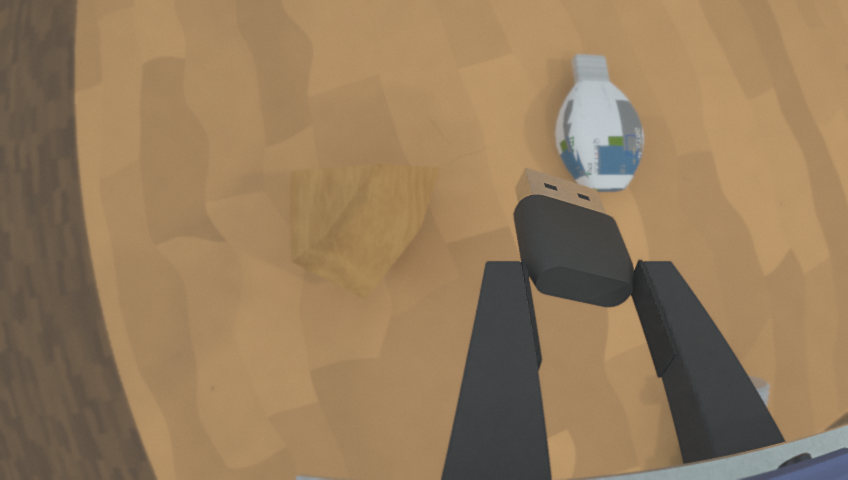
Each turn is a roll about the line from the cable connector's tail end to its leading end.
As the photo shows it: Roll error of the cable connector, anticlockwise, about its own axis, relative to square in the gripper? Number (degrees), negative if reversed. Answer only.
-17
